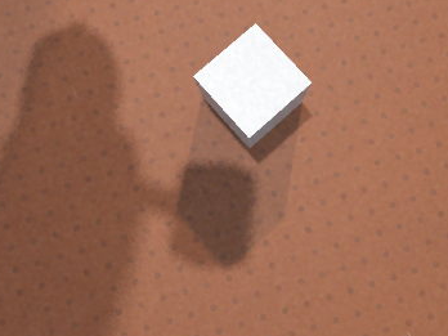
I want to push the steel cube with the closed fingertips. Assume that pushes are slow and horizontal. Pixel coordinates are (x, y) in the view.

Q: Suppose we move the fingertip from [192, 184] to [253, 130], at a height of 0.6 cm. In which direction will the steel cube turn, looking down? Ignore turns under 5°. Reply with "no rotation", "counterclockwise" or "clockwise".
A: counterclockwise
